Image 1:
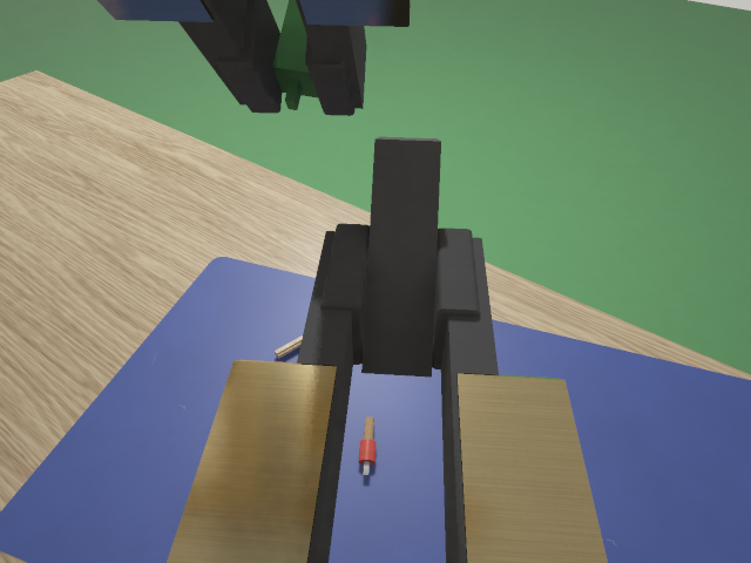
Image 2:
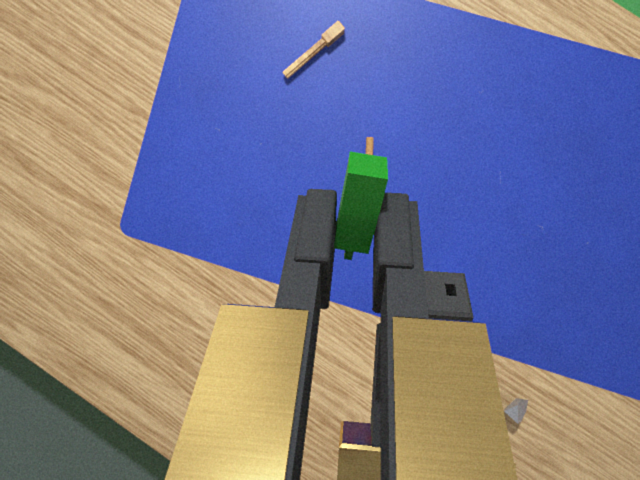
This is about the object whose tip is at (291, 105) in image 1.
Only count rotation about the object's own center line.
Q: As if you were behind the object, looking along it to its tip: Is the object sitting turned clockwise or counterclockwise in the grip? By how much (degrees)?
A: 0 degrees

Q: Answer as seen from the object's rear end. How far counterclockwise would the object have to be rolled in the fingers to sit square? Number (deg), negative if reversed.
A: 0

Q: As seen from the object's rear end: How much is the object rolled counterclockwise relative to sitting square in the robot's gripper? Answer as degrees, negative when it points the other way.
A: 0
